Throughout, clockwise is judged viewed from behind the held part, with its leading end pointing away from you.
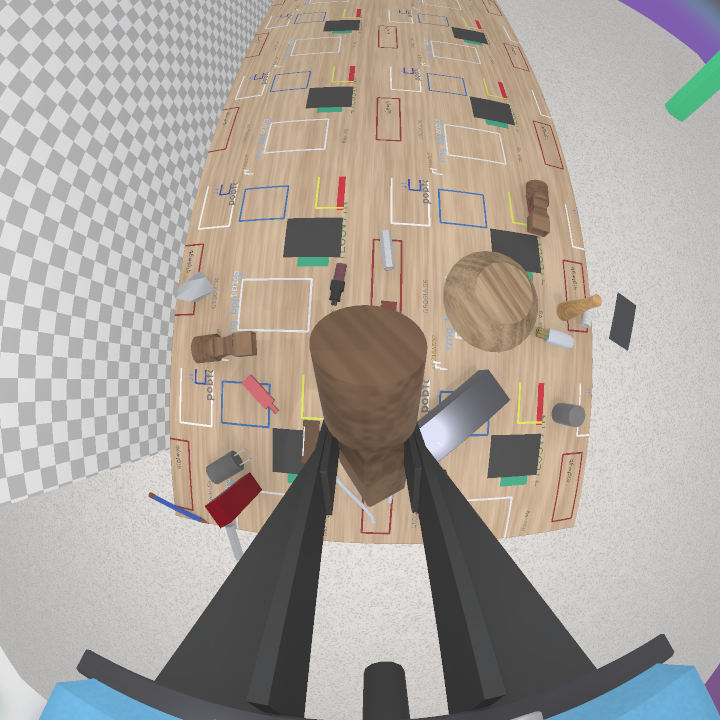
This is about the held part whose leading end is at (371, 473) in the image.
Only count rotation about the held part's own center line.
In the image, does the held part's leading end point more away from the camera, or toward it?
away
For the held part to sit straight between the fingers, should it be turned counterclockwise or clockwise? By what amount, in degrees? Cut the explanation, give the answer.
29.1° clockwise
